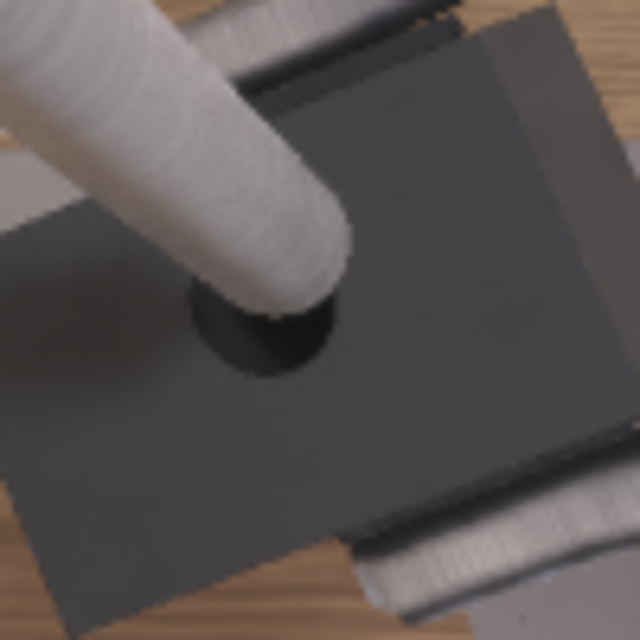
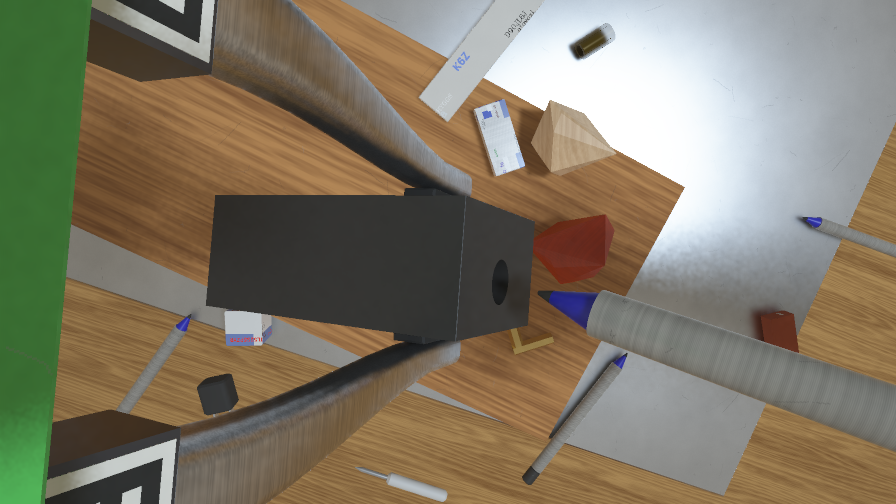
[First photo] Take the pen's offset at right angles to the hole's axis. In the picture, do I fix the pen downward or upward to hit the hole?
Fix it downward in the picture.

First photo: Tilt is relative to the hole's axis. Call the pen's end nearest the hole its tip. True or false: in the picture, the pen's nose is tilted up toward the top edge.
False

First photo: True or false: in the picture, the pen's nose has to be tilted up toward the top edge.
True

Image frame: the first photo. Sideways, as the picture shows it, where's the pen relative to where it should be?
Too far right

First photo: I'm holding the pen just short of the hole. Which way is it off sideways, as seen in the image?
Right.

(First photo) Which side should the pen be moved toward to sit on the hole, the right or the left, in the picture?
left
